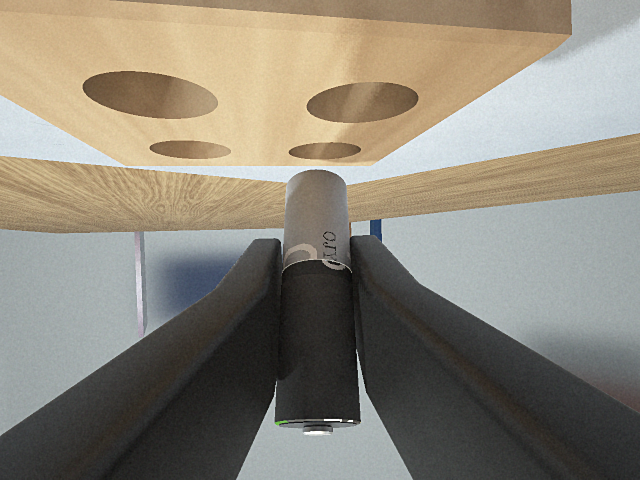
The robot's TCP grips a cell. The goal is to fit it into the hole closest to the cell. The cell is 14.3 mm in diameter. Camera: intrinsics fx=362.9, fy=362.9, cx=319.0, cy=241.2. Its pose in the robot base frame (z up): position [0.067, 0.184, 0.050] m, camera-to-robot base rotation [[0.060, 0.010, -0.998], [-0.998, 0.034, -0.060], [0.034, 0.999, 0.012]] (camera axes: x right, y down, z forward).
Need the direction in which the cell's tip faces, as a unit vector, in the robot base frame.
[-0.52, -0.05, -0.85]
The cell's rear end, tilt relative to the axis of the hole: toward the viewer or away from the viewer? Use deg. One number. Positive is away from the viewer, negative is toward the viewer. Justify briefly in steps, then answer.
If it were straight, the cell would be seen about 82° from end-on
It's seen about 51° from end-on
Its rear end leans 82 - 51 = 31° toward the viewer, so its tip points away from the viewer
So: -31
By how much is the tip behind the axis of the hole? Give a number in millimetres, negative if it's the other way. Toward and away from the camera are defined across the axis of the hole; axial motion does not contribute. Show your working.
Tip at [316, 188], hole at [324, 151]
Gap along the axis ≈ 7.9 mm
Pushed straight in, it lands at [315, 155]
Its miss has a component of 3.0 px away from the viewer
Scale that way ≈ 1.0 px/mm
Offset = 3.0 / 1.0 = 3.0 mm
So: 3.0
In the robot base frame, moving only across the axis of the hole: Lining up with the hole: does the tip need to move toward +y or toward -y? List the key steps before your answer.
Move to the right ≈ 2.2 mm, along [0.07, -1.00, 0.00]
Move away from the viewer ≈ -3.0 mm, along [-1.00, -0.07, 0.00]
y: 2.2 × -1.0 + -3.0 × -0.07 = -2.0 mm
So: -y
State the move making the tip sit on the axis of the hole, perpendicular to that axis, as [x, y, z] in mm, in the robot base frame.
[3.1, -2.0, 0.0]
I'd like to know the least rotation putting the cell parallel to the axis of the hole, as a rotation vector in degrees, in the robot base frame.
[3, -31, 0]
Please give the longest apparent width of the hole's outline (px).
72 px
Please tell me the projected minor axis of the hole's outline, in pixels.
17 px
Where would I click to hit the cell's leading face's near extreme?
[315, 167]
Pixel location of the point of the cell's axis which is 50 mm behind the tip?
[317, 425]
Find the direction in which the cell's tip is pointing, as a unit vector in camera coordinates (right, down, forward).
[-0.01, -0.86, 0.51]
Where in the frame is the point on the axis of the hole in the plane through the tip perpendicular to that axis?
[325, 186]
